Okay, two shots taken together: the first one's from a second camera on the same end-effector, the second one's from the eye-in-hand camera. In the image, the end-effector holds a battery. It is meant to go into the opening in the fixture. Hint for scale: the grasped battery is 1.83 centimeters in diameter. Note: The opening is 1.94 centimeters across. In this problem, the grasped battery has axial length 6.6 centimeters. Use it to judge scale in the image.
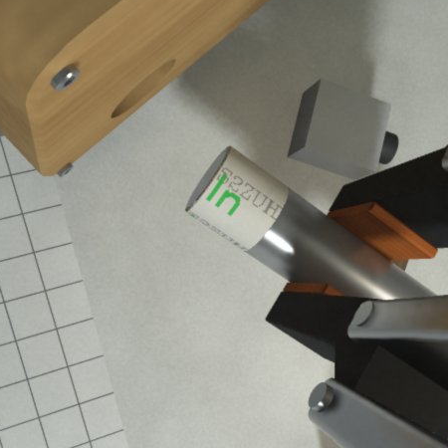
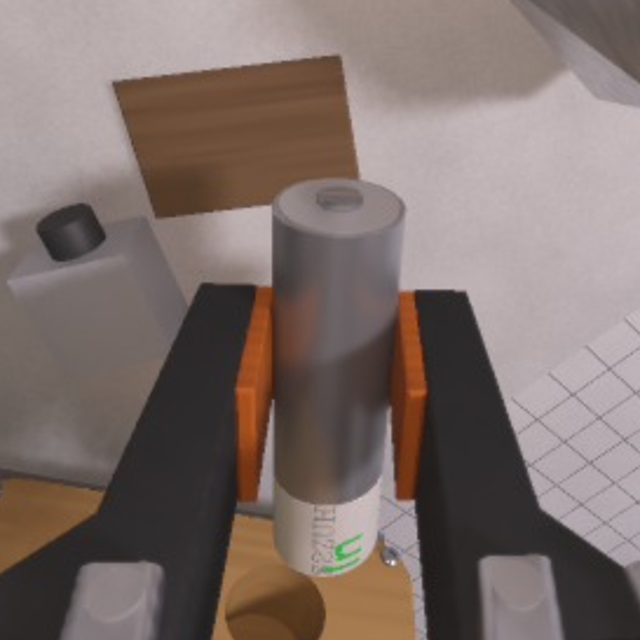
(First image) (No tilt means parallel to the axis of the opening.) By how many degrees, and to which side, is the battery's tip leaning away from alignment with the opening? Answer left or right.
14 degrees, left
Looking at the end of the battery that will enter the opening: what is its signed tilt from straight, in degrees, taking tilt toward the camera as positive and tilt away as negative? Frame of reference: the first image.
6°
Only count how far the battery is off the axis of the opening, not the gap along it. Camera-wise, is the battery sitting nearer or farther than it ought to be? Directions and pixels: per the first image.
nearer
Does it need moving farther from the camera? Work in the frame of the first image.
Yes.
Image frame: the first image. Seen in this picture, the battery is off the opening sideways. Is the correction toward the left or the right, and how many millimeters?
Toward the right, 2.4 mm
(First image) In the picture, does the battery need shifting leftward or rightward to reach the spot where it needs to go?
It needs shifting rightward.
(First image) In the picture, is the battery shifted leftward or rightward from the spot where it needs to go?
It's shifted leftward.
